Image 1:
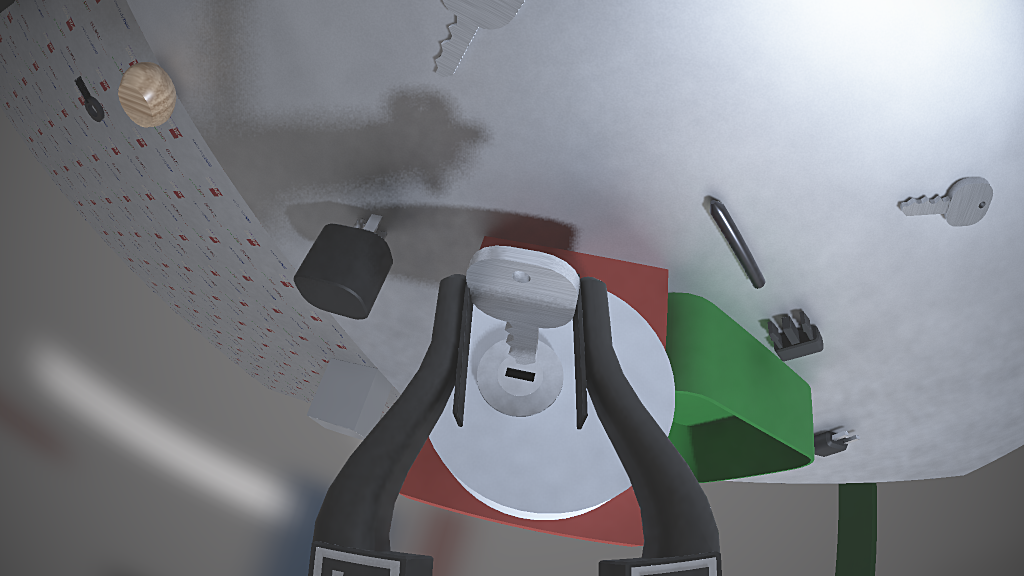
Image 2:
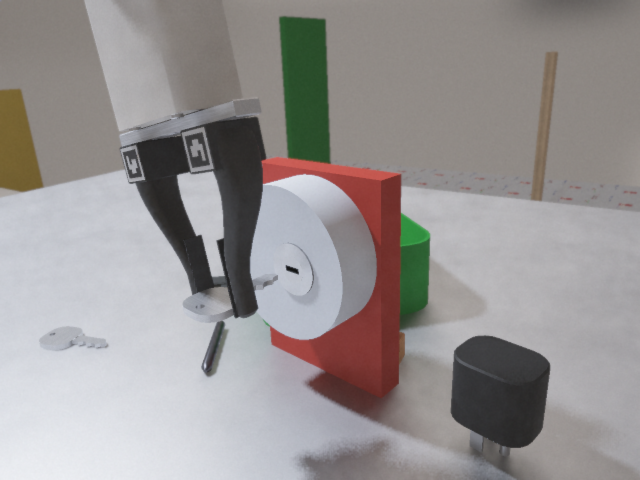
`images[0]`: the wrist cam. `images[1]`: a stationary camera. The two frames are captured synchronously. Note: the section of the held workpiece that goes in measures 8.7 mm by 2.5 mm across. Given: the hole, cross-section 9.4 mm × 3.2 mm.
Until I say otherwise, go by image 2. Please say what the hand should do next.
It's lined up and straight, so guide it straight in.
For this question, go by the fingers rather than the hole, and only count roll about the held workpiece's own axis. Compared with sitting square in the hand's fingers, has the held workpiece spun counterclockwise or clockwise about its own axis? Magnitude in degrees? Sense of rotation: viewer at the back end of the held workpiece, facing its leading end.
11.5° clockwise
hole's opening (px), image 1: (520, 374)
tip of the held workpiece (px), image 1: (521, 360)
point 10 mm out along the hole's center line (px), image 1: (520, 361)
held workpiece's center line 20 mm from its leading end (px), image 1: (521, 327)
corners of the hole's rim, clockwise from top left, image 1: (507, 367), (535, 373), (533, 382), (504, 376)
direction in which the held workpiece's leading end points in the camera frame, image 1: [0.01, 0.58, 0.82]
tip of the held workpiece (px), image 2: (276, 276)
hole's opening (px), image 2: (292, 269)
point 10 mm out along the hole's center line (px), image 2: (277, 276)
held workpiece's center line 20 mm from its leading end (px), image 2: (244, 290)
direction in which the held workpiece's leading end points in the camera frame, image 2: [0.67, -0.28, 0.69]
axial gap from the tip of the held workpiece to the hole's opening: 0.0110 m
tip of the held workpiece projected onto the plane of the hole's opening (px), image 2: (291, 269)
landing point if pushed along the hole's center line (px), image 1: (520, 374)
